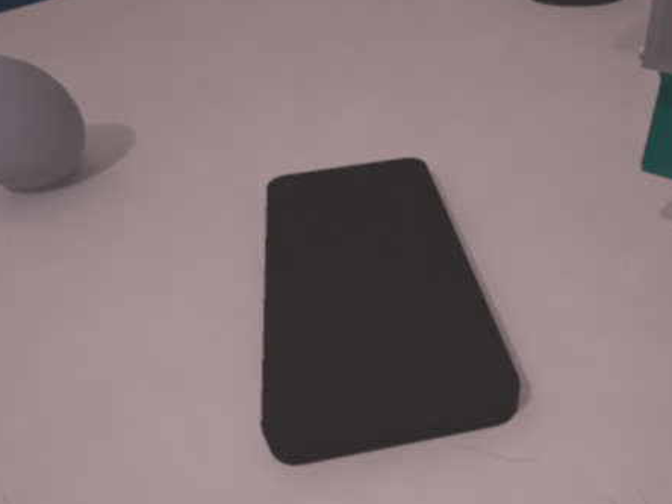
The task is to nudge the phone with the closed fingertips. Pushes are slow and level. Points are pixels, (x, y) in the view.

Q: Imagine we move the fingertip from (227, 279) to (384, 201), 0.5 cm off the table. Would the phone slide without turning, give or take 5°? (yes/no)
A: no
